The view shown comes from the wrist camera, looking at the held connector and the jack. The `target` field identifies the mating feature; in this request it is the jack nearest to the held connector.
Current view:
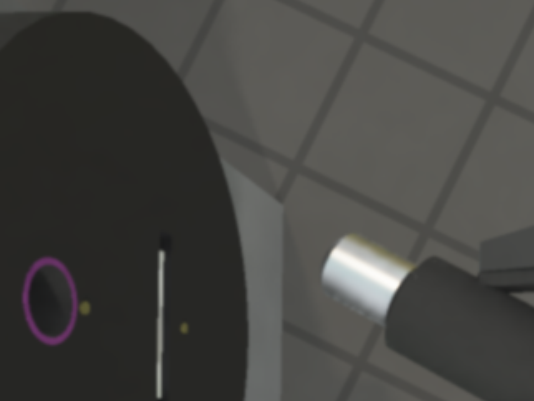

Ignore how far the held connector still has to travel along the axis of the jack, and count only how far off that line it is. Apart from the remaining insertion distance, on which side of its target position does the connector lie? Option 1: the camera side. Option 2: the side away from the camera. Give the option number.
2

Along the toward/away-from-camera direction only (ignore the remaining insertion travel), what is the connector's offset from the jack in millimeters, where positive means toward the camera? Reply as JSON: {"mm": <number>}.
{"mm": -2.7}

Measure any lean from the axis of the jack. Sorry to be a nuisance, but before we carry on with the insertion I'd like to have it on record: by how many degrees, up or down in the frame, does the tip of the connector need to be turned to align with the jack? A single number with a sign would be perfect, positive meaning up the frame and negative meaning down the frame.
-26°

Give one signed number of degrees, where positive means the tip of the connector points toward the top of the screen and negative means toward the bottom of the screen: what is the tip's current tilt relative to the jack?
26

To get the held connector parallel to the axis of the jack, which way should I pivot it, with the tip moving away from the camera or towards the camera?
Towards

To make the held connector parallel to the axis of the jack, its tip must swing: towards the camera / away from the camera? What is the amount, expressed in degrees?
Towards, 14°
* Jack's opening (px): [51, 301]
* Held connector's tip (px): [334, 260]
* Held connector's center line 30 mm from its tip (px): [510, 355]
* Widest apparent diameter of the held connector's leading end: 48 px
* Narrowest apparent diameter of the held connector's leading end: 22 px
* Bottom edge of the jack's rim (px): [54, 337]
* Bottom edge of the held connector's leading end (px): [325, 282]
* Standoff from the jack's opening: 41.3 mm
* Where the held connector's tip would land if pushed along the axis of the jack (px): [59, 260]
